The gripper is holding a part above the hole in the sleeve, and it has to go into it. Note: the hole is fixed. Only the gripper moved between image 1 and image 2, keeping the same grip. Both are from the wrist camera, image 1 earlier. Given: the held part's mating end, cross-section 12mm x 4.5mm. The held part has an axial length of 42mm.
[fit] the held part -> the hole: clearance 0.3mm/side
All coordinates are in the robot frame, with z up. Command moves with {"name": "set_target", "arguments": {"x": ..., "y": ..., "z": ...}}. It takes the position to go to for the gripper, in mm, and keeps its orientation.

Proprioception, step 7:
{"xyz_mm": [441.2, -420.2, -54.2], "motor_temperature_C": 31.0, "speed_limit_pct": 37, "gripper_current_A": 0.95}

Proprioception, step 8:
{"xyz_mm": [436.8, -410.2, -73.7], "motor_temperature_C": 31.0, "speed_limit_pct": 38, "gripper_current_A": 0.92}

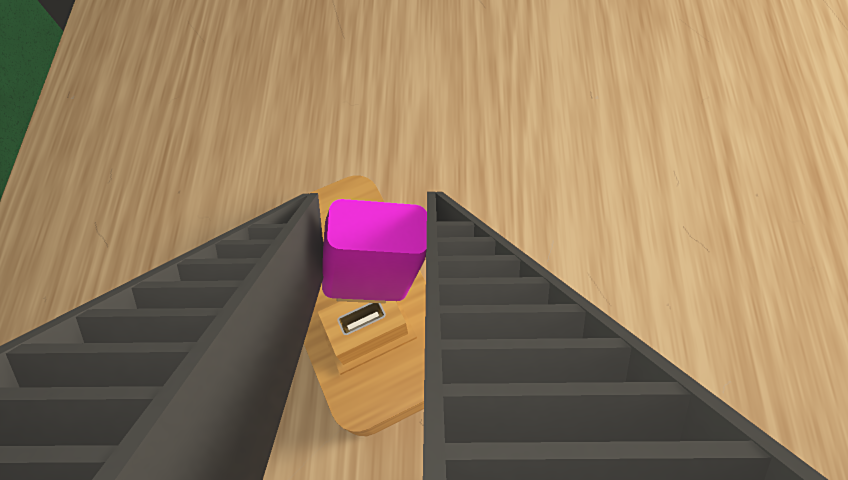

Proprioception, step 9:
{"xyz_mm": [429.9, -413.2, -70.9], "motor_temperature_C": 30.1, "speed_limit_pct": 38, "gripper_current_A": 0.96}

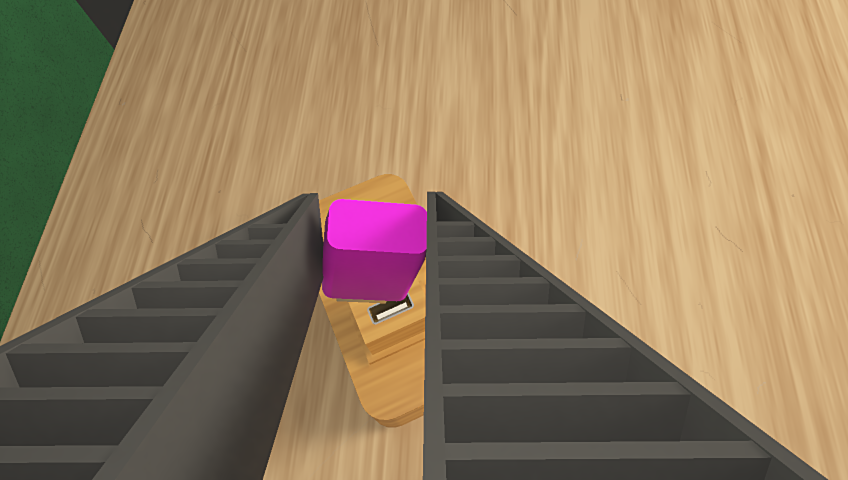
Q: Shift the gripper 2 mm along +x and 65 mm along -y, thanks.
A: {"name": "set_target", "arguments": {"x": 431.9, "y": -478.2, "z": -70.9}}

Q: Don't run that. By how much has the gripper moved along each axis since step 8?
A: [-6.9, -3.0, 2.8]
